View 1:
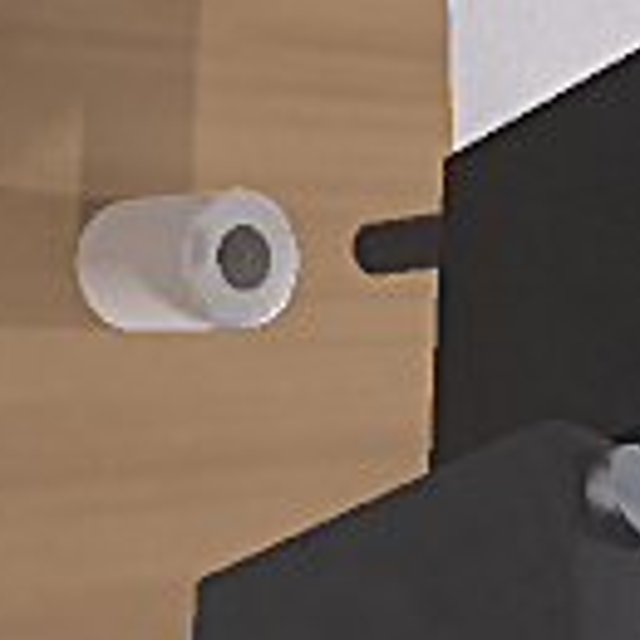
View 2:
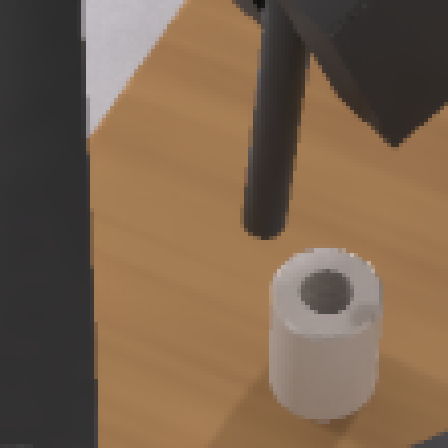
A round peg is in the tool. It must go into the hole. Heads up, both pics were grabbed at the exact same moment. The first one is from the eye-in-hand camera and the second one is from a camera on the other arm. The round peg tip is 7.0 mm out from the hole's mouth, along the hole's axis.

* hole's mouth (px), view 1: (244, 257)
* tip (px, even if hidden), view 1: (370, 249)
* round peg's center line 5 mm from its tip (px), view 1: (408, 244)
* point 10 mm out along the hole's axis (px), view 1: (327, 252)
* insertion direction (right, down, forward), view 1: [-0.75, 0.01, 0.66]
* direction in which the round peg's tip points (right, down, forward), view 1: [-0.69, 0.05, 0.73]
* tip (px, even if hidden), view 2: (264, 223)
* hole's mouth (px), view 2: (327, 291)
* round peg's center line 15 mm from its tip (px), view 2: (275, 129)
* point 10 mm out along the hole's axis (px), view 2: (330, 228)
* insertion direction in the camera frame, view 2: [0.00, 0.51, 0.86]
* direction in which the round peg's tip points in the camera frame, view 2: [-0.06, 0.45, 0.89]
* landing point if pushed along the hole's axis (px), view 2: (263, 268)
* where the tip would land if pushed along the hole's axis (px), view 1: (312, 253)
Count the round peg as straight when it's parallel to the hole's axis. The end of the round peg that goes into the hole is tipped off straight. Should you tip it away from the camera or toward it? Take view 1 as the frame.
toward
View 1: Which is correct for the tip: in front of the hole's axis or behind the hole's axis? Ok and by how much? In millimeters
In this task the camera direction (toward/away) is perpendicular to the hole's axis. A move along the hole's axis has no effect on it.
behind, 6.6 mm
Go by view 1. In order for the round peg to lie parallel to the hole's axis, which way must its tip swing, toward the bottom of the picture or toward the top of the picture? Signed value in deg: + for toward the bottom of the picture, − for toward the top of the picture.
-2
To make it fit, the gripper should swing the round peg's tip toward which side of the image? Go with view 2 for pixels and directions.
Right
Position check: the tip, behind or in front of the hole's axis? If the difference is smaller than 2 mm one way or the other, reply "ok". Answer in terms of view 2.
behind
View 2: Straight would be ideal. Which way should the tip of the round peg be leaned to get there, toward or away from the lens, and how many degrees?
Toward the lens, 4°
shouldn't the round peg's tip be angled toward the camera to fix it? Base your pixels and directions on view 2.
yes
